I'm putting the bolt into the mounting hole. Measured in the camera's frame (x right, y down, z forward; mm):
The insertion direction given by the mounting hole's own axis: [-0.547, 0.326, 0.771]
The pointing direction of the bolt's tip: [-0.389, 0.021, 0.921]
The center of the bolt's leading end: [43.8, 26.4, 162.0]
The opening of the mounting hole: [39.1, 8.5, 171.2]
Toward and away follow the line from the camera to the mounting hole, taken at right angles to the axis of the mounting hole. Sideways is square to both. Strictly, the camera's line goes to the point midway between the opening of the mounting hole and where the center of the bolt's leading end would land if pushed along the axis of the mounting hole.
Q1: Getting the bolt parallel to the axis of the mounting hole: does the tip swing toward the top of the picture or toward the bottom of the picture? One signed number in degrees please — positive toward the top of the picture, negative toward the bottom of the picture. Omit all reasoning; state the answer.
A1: -15.2

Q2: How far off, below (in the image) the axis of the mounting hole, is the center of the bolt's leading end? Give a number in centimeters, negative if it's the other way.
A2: 2.0

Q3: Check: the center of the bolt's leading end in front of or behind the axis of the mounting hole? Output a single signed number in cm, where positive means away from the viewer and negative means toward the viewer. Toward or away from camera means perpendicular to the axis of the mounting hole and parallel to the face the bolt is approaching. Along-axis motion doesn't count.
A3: -0.5

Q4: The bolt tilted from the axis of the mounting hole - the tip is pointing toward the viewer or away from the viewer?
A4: Away
